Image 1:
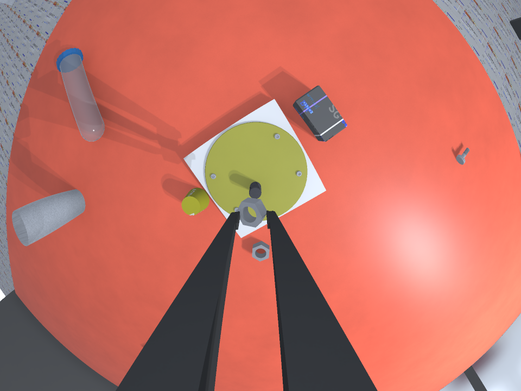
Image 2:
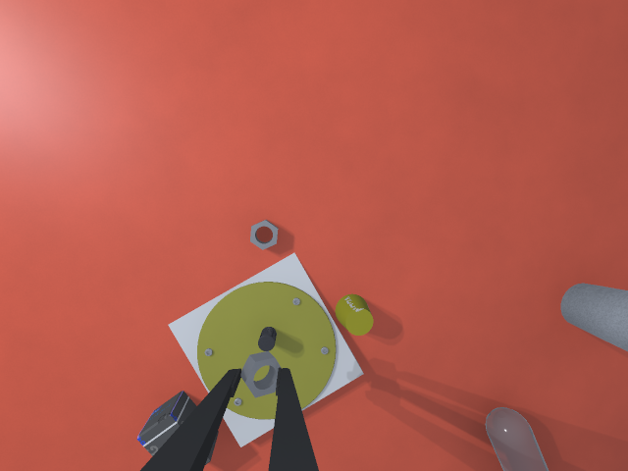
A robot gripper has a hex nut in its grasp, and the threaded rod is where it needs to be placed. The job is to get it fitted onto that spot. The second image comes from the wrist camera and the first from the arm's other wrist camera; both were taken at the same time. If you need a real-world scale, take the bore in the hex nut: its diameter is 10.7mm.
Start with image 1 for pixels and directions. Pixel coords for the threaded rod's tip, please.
(255, 193)

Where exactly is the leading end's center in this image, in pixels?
(255, 209)

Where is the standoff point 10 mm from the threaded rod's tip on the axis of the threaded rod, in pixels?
(255, 197)

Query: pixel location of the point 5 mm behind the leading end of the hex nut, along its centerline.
(251, 212)

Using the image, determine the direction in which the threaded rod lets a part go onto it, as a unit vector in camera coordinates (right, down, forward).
[0.00, -0.36, 0.93]

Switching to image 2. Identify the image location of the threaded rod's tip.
(266, 343)

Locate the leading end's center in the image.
(258, 369)

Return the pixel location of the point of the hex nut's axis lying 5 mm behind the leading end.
(262, 374)

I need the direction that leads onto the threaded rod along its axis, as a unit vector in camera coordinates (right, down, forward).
[-0.06, -0.01, 1.00]

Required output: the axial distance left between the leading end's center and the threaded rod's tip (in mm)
32.4 mm

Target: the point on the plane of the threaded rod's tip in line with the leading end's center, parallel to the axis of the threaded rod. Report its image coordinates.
(265, 343)

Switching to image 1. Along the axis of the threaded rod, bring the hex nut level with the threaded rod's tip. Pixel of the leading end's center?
(255, 193)
